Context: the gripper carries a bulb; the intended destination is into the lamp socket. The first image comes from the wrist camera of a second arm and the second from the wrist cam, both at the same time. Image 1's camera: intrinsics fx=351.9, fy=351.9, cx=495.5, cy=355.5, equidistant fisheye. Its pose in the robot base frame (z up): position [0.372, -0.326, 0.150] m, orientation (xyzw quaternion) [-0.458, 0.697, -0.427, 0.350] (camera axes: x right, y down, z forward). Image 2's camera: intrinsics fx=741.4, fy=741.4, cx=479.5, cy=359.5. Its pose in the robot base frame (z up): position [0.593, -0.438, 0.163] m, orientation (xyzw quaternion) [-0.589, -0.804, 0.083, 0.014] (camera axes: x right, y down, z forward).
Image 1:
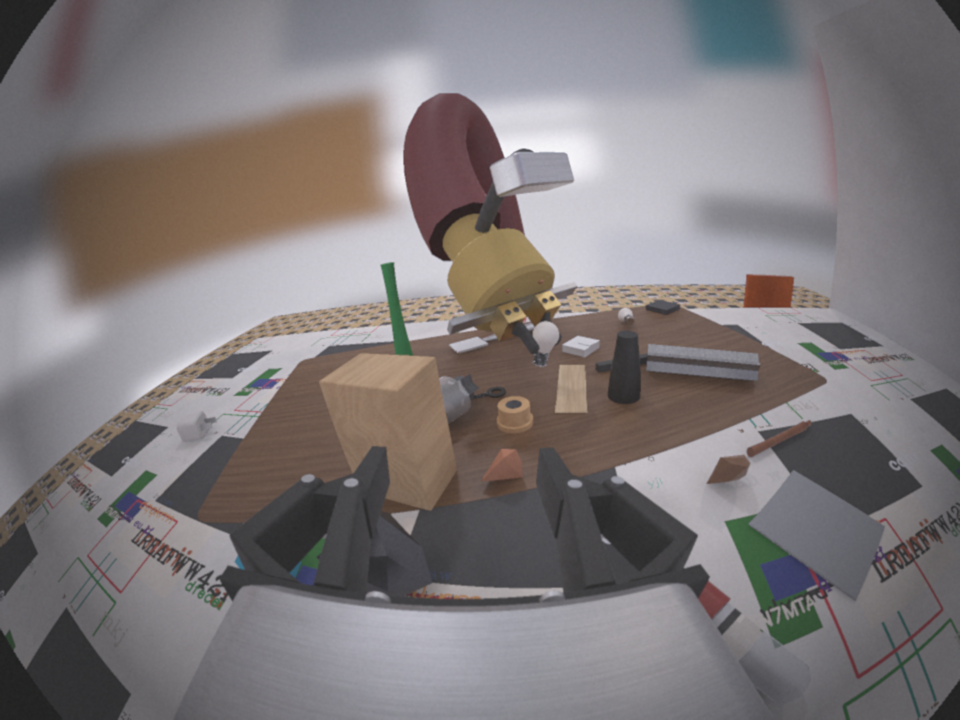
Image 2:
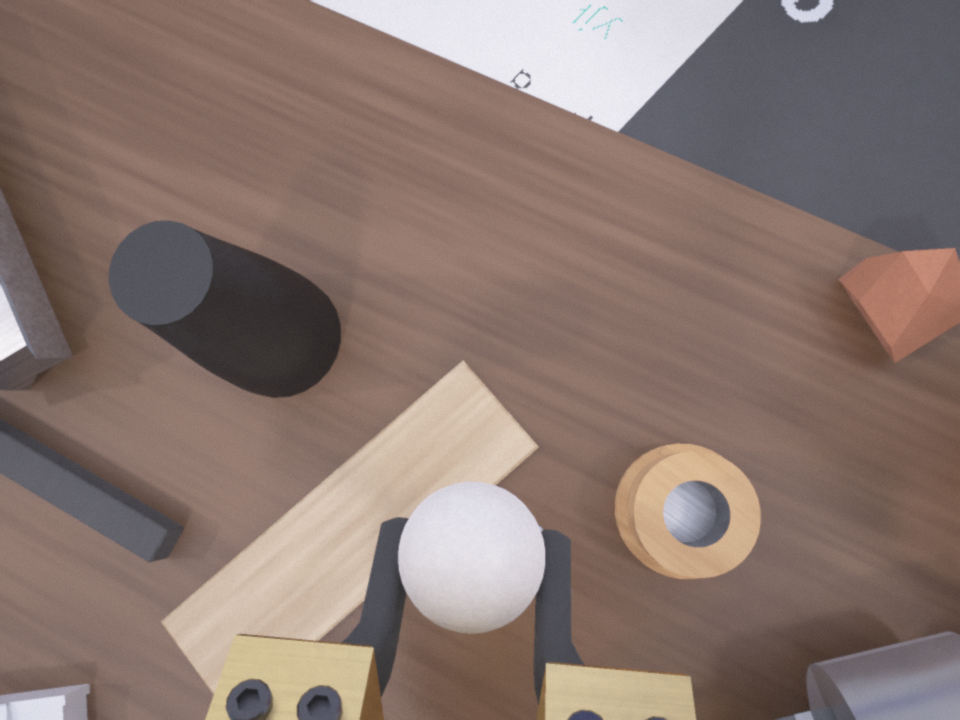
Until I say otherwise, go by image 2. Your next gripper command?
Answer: Swing the bulb's tail end 16° right and 5° down in the image, pivoting on its leading end. Shift the bulb 34.4 mm right and 6.0 mm up in the image. Then guide it straight in.

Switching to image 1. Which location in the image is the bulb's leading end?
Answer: [539, 364]

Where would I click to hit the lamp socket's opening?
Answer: [513, 404]

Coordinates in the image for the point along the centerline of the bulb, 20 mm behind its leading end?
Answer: [544, 341]

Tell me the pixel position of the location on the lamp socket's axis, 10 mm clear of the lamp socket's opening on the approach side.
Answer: [512, 393]

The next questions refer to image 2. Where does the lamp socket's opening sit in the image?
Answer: [696, 513]

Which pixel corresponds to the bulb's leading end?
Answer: [522, 554]

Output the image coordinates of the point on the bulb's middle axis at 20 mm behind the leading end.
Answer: [483, 555]

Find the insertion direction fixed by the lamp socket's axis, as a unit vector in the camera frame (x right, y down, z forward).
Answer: [0.07, 0.15, 0.99]

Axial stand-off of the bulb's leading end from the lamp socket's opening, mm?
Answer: 20.0 mm

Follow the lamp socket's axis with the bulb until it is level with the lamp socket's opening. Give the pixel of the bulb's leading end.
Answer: [523, 543]

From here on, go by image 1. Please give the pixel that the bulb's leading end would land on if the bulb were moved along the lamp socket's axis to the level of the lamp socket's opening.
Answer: [540, 386]

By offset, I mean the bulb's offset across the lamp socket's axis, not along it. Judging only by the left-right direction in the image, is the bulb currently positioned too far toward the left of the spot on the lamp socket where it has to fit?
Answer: No

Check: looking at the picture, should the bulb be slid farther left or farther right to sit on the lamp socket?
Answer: Farther left
